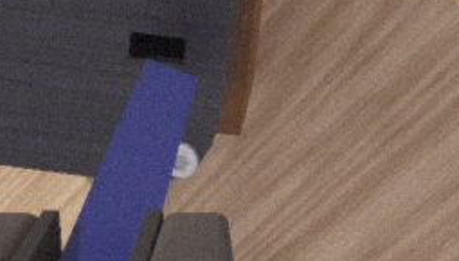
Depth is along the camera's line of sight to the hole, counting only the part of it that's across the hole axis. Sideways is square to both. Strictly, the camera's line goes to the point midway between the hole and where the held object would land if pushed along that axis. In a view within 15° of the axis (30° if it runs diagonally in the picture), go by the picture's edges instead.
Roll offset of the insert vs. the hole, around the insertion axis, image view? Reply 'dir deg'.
cw 15
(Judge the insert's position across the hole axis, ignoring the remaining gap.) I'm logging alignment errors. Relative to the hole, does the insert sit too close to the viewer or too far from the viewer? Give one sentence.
It sits too far from the viewer.
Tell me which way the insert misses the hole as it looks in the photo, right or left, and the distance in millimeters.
Right, 4.0 millimeters
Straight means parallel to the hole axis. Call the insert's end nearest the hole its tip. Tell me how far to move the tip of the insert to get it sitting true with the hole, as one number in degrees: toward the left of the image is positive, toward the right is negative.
-2°
